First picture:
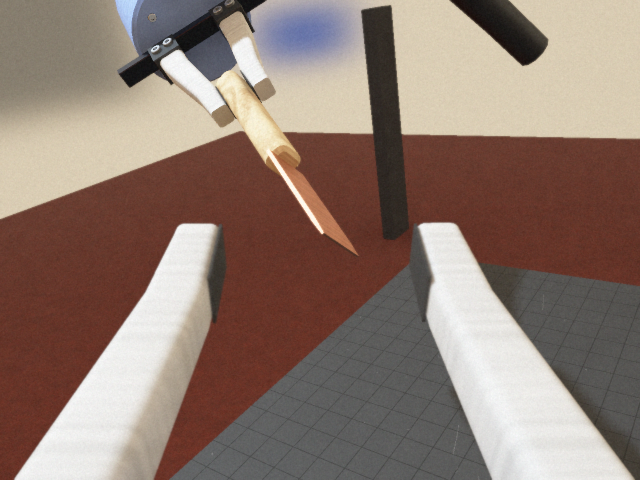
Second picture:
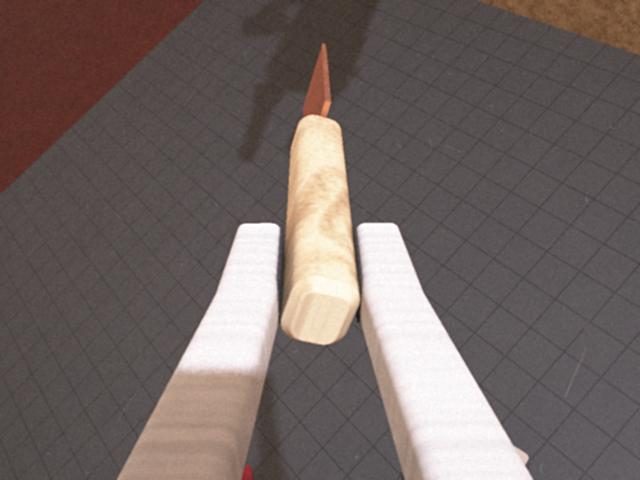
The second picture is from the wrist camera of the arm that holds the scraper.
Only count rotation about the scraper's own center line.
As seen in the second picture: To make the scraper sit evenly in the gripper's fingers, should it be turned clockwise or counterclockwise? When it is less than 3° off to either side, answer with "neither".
counterclockwise
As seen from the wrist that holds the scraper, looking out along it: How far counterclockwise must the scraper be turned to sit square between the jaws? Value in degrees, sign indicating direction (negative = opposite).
16.7
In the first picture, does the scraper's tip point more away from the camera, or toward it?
toward
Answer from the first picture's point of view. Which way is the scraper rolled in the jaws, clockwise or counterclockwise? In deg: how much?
16.7° counterclockwise
